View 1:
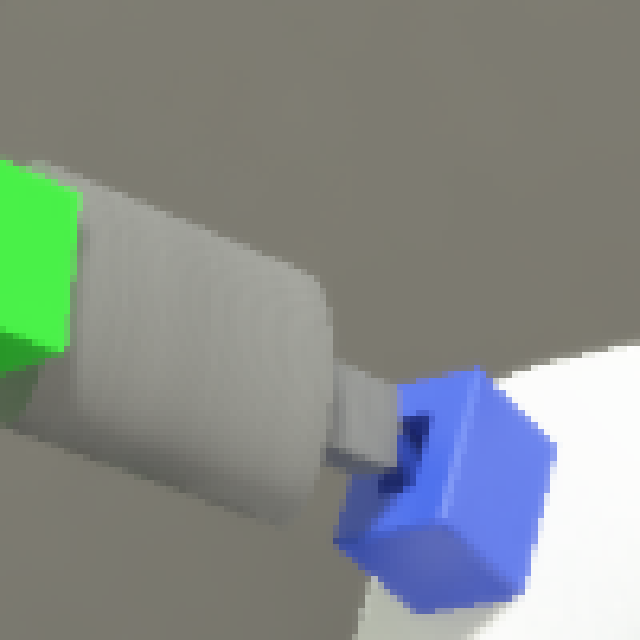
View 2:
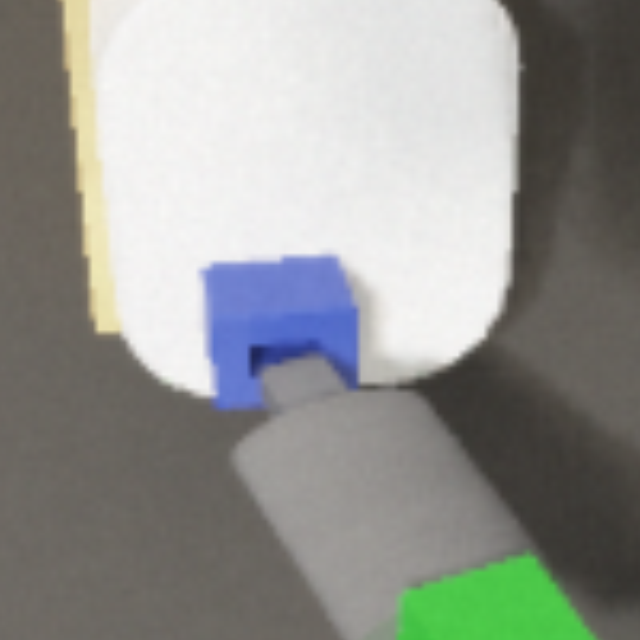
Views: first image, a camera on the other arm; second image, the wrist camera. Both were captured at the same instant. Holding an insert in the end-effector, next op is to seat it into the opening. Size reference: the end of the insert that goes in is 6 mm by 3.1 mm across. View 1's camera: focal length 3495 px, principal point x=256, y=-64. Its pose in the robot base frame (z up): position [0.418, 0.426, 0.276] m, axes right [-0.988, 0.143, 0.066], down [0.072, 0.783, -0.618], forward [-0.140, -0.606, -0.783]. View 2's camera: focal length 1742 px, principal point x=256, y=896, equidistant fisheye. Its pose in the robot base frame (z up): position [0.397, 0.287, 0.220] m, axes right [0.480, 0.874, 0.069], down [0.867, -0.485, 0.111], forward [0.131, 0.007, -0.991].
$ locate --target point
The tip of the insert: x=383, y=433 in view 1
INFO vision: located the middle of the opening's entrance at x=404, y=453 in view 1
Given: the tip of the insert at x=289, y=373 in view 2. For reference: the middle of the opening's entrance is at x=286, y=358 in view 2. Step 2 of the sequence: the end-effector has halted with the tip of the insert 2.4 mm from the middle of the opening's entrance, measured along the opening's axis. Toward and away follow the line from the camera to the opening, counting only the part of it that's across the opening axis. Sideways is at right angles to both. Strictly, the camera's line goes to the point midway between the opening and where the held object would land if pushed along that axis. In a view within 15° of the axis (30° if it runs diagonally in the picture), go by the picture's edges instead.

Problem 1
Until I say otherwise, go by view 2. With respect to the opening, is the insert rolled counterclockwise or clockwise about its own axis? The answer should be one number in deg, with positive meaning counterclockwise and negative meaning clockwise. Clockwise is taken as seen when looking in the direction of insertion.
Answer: 0
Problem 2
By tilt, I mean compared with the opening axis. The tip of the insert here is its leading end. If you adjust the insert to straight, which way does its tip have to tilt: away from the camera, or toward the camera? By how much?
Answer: Away from the camera, 9 degrees
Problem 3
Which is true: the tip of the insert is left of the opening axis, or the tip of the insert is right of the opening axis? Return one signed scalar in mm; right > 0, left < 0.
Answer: 0
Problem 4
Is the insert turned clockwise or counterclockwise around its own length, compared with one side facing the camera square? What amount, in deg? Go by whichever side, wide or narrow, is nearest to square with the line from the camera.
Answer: 27° clockwise
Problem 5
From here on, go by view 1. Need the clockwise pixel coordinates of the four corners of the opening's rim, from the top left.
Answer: x=395, y=418, x=434, y=410, x=413, y=489, x=375, y=496
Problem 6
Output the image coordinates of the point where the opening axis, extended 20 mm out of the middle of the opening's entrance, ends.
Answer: x=220, y=286
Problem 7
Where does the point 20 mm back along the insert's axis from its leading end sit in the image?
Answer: x=161, y=346
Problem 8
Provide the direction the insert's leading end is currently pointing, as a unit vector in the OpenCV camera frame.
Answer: [0.73, 0.36, 0.59]
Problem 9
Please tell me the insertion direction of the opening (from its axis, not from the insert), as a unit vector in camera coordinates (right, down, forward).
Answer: [0.61, 0.61, 0.50]
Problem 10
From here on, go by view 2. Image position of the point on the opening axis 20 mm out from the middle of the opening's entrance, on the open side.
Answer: x=322, y=494
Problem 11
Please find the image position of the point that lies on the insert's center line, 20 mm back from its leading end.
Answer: x=393, y=520
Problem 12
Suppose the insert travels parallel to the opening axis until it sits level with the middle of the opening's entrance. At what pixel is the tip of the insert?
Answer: x=285, y=359
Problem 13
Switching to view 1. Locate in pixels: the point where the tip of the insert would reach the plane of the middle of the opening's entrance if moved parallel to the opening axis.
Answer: x=404, y=452
